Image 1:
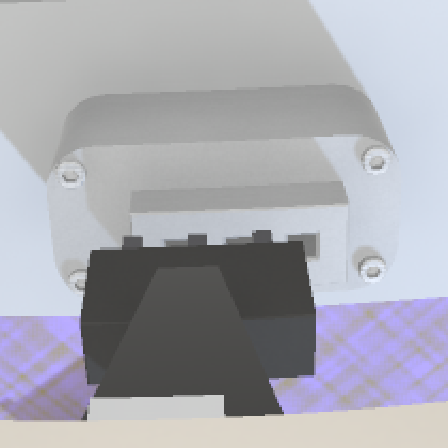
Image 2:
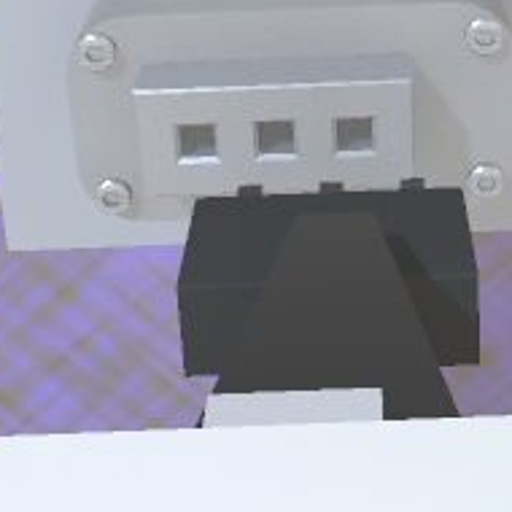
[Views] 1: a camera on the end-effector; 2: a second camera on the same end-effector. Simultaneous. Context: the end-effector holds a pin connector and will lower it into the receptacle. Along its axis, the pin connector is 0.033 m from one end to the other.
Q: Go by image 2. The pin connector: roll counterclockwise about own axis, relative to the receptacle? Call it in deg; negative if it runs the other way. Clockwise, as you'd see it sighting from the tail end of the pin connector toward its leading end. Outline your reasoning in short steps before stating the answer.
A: Across its leading end, its midline runs from [239, 196] to [424, 188]
Matched to the receptacle, that would run from [239, 196] to [424, 188]
So it's rolled about 0°
Final answer: 0

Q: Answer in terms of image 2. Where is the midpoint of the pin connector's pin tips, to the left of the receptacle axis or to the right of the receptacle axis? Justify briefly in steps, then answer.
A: Leading end at [331, 192], receptacle at [275, 140]
Gap along the axis ≈ 5.8 mm
Pushed straight in, it lands at [331, 172]
Its miss has a component of 57.4 px right
Scale that way ≈ 6.55 px/mm
Offset = 57.4 / 6.55 = 8.8 mm
Final answer: right

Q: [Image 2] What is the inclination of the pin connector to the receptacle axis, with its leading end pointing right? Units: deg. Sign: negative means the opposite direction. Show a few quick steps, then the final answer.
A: Leading end at [331, 192]
10 mm back along its center line: [331, 228]
If it were straight, that would be at [331, 230]
The difference has a component of 0.3 px left
At about 7.07 px/mm, that's 0.3 / 7.07 = 0.0 mm
Its tail end leans asin(0.0 / 10) = 0° that way
Final answer: 0

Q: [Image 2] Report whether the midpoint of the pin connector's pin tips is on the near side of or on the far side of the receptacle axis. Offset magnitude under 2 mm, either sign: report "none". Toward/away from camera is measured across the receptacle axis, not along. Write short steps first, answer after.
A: Image 2: leading end at [331, 192], receptacle at [275, 140]
Image 1: leading end at [197, 241], receptacle at [240, 250]
Let g be the gap along the axis, d the offset away from image 2's camera, and s the offset to the right in image 2
s ≈ 8.8 mm
In image 2 it looks 6.9 mm out along the axis: 0.48 g + 0.87 d - 0.04 s = 6.9
In image 1 it looks -2.4 mm out along the axis: 0.52 g - 0.85 d - 0.13 s = -2.4
Solving: g = 5.9 mm, d = 5.1 mm
Final answer: far side
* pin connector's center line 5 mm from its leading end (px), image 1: [197, 256]
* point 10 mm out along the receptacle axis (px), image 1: [243, 278]
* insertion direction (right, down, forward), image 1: [-0.01, -0.30, 0.95]
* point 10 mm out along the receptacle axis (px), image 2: [272, 174]
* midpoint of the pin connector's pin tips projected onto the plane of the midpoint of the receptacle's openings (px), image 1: [197, 226]
